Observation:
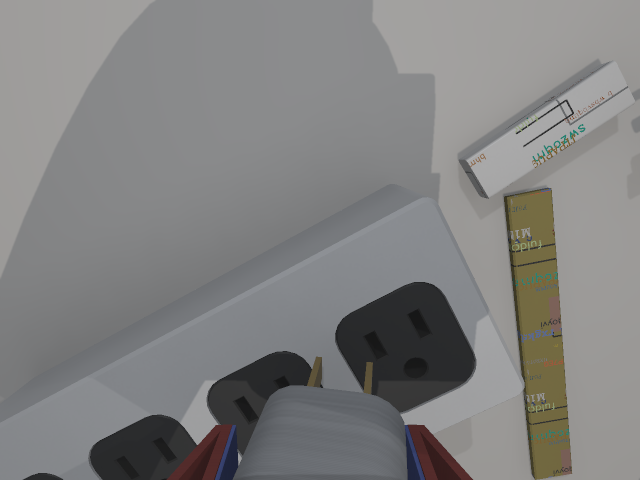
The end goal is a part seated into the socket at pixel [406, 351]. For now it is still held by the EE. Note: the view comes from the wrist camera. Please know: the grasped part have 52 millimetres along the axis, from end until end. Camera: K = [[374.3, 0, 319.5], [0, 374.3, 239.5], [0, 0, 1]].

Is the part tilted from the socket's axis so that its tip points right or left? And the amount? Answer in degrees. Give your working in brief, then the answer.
Tip at [343, 385]
20 mm back along its center line: [332, 451]
If it were straight, that would be at [349, 444]
The difference has a component of 18.8 px left
At about 4.83 px/mm, that's 18.8 / 4.83 = 3.9 mm
Its tail end leans asin(3.9 / 20) = 11° that way, so its tip points right
Answer: right, 11 degrees

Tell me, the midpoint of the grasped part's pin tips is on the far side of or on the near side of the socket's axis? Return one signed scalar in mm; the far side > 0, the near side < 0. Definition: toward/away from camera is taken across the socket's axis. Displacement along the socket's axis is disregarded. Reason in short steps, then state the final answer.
Tip at [343, 385], socket at [406, 351]
Gap along the axis ≈ 4.0 mm
Pushed straight in, it lands at [343, 376]
Its miss has a component of 10.6 px to the far side
Scale that way ≈ 3.4 px/mm
Offset = 10.6 / 3.4 = 3.1 mm
Answer: 3.1

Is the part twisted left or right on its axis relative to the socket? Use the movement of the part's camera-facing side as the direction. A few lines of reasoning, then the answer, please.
Across its tip, its midline runs from [316, 382] to [371, 389]
Matched to the socket, that would run from [320, 393] to [368, 377]
So it's rolled about 29° right
Answer: right

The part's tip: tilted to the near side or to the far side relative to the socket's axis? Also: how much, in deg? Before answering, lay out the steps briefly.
Tip at [343, 385]
20 mm back along its center line: [332, 451]
If it were straight, that would be at [349, 444]
The difference has a component of 4.4 px to the far side
At about 4.18 px/mm, that's 4.4 / 4.18 = 1.1 mm
Its tail end leans asin(1.1 / 20) = 3° that way, so its tip points to the near side
Answer: near side, 3 degrees
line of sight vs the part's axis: 40 degrees
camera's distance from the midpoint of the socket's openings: 10.5 cm
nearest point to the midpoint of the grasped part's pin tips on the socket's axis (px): [409, 359]
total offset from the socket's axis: 18.1 mm
